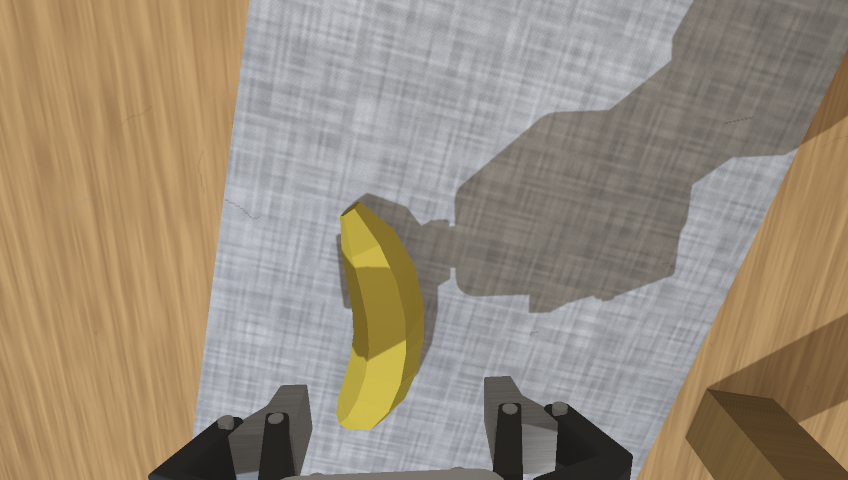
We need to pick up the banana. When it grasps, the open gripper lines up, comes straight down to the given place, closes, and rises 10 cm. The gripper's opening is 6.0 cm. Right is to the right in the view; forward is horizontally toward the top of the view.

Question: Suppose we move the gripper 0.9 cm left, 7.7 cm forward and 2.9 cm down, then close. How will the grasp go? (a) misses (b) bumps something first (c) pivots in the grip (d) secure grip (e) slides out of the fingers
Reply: a
